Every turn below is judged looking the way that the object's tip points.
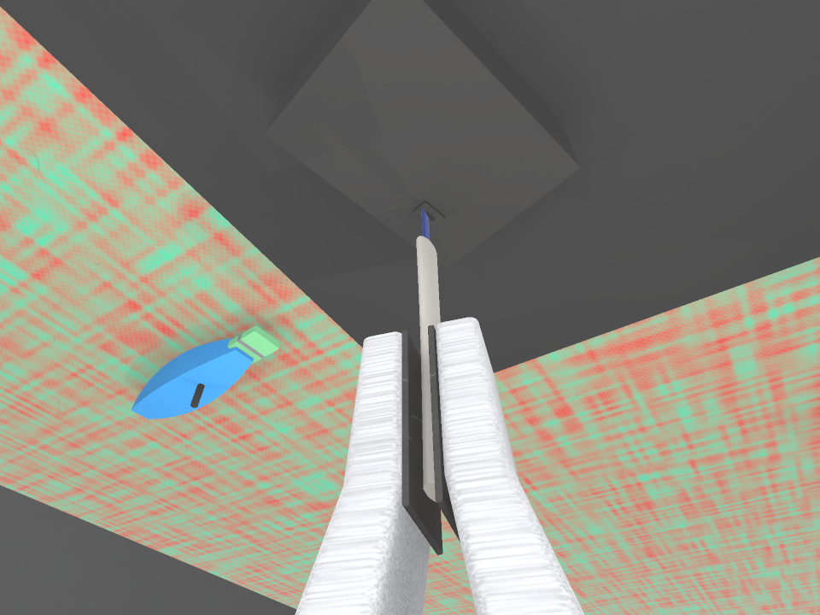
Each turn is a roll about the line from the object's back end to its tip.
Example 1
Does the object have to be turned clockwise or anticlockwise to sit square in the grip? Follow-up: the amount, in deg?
Clockwise, 10°
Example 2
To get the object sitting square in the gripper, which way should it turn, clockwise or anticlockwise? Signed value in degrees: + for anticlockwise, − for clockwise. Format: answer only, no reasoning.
-10
